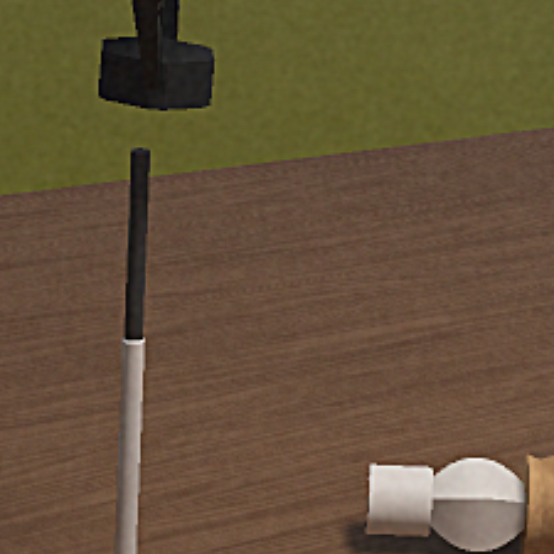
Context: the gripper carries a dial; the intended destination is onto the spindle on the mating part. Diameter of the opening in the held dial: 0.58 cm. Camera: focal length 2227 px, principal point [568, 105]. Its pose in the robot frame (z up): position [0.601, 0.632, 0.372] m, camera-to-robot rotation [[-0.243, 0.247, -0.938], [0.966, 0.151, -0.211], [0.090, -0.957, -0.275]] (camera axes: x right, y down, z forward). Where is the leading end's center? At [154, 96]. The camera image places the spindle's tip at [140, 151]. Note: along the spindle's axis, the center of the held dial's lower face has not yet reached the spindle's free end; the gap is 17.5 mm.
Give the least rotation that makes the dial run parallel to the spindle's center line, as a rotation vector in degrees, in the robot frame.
[1, 4, 0]

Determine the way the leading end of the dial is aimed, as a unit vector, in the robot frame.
[0.07, -0.02, -1.00]

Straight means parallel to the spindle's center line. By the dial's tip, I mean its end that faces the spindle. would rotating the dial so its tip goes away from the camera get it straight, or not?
yes

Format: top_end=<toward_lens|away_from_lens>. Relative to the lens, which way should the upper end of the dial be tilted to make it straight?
top_end=toward_lens

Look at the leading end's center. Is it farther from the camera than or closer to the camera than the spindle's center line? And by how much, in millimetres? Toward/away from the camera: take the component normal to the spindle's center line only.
Can't tell exactly from this view: probably between 11.0 mm closer and 0.0 mm. I'd look again from closer, or from another side.

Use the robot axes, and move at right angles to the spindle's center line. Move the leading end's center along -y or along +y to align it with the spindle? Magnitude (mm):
-y, 3.7 mm
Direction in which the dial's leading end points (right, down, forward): [-0.13, 0.97, 0.22]
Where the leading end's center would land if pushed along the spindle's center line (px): [151, 153]
